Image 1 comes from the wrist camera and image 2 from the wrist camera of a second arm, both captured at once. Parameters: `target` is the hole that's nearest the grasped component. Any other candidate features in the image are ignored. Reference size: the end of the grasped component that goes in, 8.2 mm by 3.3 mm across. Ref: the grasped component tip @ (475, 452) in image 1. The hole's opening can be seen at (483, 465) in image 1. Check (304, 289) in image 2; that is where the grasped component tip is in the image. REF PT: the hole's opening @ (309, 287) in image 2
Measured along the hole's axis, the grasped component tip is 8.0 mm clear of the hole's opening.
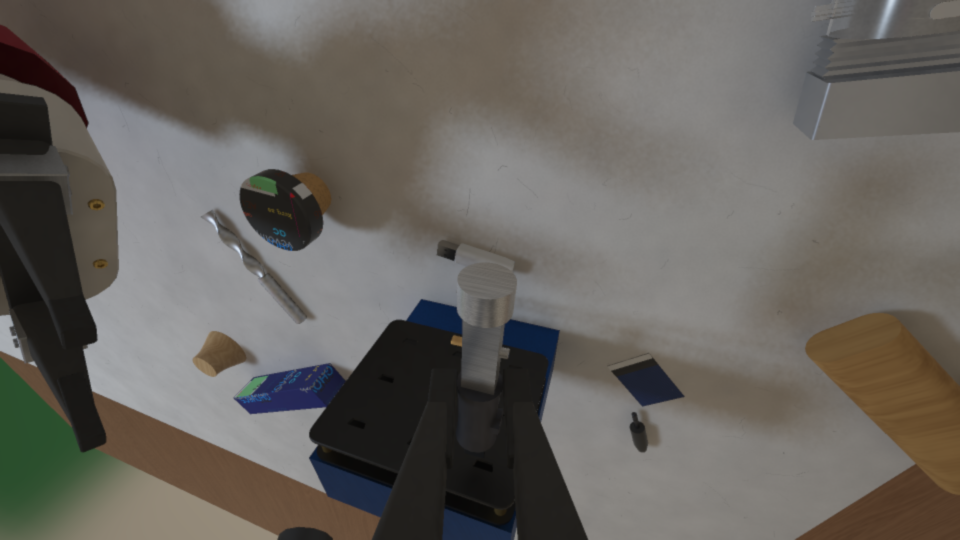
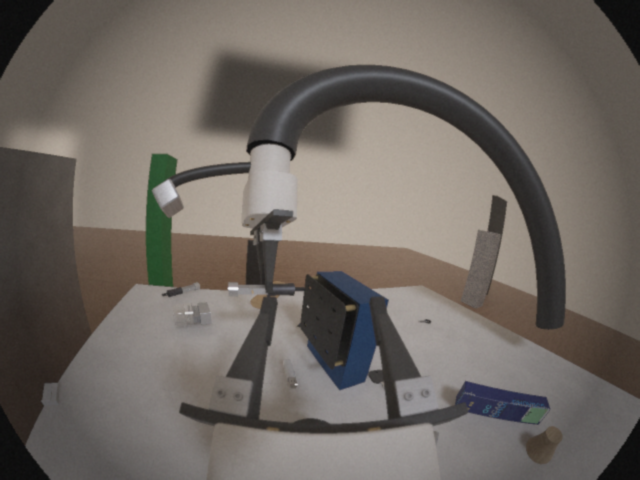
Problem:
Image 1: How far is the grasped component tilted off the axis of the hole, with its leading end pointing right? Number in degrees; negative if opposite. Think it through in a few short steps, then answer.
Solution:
Leading end at (475, 452)
50 mm back along its center line: (480, 371)
If it were straight, that would be at (474, 369)
The difference has a component of 6.8 px right
At about 3.11 px/mm, that's 6.8 / 3.11 = 2.2 mm
Its tail end leans asin(2.2 / 50) = 3° that way, so its leading end points left
So: -3
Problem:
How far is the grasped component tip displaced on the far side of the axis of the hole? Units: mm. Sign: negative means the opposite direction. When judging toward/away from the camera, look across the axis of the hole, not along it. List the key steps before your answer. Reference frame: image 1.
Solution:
Image 1: leading end at (475, 452), hole at (483, 465)
Image 2: leading end at (304, 289), hole at (309, 287)
Let g be the gap along the axis, d the offset away from image 1's camera, and s the offset to the right in image 1
s ≈ -3.4 mm
In image 1 it looks 4.6 mm out along the axis: 0.46 g + 0.89 d + 0.02 s = 4.6
In image 2 it looks 6.0 mm out along the axis: 0.91 g + 0.04 d + 0.41 s = 6.0
Solving: g = 8.1 mm, d = 1.1 mm
So: 1.1
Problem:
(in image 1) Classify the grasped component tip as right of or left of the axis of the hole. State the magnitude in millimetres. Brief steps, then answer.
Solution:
Leading end at (475, 452), hole at (483, 465)
Gap along the axis ≈ 8.0 mm
Pushed straight in, it lands at (475, 462)
Its miss has a component of 8.3 px left
Scale that way ≈ 2.45 px/mm
Offset = 8.3 / 2.45 = 3.4 mm
So: left, 3.4 mm
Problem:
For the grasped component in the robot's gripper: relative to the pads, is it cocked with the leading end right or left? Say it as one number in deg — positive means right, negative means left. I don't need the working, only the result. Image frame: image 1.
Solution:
-3
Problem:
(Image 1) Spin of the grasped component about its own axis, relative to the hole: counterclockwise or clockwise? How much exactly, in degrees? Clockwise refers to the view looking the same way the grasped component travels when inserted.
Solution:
counterclockwise, 4°
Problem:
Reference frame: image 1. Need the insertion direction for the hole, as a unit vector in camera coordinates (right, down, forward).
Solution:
[0.00, 0.81, 0.59]
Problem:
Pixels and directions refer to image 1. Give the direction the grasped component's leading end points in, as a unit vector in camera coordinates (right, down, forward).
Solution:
[-0.04, 0.80, 0.60]
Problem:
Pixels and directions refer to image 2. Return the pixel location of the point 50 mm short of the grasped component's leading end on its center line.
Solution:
(262, 289)
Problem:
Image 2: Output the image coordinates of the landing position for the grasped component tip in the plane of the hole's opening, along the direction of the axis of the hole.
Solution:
(310, 288)
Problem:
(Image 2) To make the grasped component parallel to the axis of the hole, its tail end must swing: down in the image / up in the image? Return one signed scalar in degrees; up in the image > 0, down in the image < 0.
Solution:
-1
